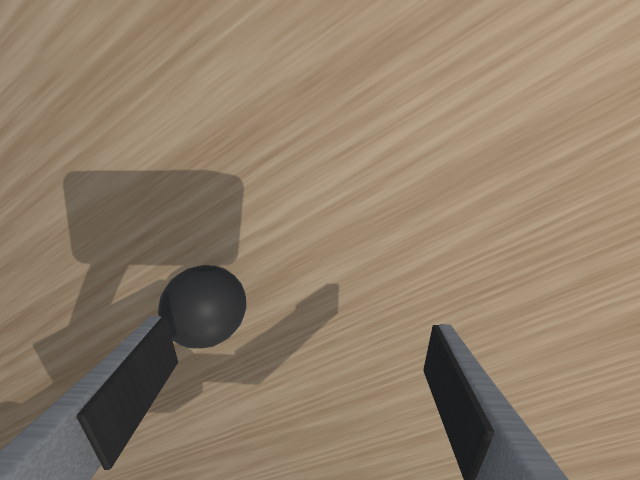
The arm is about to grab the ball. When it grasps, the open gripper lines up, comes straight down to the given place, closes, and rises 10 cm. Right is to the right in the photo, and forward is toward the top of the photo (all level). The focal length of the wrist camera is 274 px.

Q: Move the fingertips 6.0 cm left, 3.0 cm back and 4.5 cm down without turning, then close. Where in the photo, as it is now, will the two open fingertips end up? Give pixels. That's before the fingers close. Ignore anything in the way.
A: [122, 319] and [282, 323]

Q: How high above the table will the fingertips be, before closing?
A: 2.4 cm

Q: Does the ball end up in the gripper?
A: Yes.

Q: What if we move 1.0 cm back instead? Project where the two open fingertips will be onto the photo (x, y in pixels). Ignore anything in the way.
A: [179, 361] and [422, 369]

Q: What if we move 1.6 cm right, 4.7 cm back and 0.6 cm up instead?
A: [228, 441] and [454, 451]
